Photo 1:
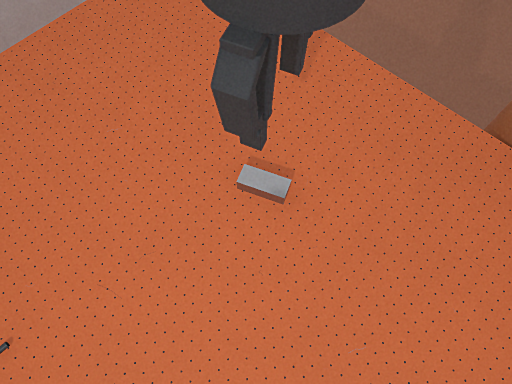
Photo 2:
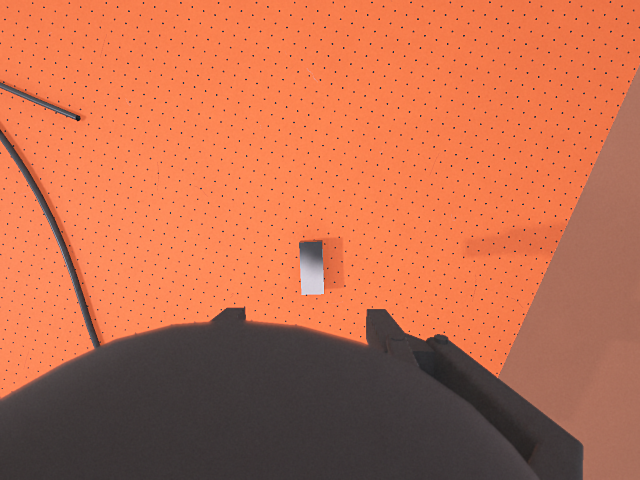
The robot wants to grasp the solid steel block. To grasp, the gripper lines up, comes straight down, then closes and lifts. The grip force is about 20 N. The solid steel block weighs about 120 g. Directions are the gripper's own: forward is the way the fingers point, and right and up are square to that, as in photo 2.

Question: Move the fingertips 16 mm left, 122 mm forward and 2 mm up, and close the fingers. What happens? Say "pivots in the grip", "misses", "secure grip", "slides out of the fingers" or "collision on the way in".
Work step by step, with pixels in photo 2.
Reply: Open fingertips: [268, 267] and [330, 268]
Their height above the table: 6 mm
Way in: clear.
The fingers overlap it by 9 mm from their tips.
Width at the pads: 20 mm
Once gripped, the pads press on it head-on.
Weight: about 120 g
Center of mass: [312, 266], 2 mm horizontally from the middle of where it's gripped
The pads can hold that.
Answer: secure grip

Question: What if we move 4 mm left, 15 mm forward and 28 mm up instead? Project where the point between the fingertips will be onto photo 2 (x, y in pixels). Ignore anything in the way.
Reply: [300, 260]

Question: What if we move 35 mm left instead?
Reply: [233, 322]

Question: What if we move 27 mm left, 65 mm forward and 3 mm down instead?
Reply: [276, 290]

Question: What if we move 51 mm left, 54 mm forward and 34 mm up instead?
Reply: [236, 241]

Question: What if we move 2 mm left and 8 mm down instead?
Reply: [302, 338]

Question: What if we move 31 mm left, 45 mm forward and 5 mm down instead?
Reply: [264, 301]

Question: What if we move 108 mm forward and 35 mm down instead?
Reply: [315, 311]

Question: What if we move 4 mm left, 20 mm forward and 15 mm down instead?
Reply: [301, 334]
